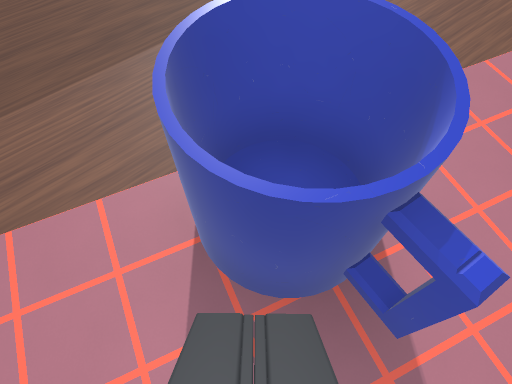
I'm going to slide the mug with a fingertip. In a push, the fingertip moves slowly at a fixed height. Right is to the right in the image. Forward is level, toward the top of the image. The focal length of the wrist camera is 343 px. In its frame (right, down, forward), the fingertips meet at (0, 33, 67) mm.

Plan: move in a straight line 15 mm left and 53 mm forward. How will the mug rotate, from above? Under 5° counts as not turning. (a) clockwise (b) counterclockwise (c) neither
a

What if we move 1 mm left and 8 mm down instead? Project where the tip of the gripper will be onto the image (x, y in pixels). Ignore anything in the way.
(248, 363)

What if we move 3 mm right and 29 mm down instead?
(266, 369)

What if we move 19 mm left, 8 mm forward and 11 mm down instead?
(172, 328)

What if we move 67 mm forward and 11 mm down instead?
(254, 133)

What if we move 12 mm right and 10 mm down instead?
(308, 364)
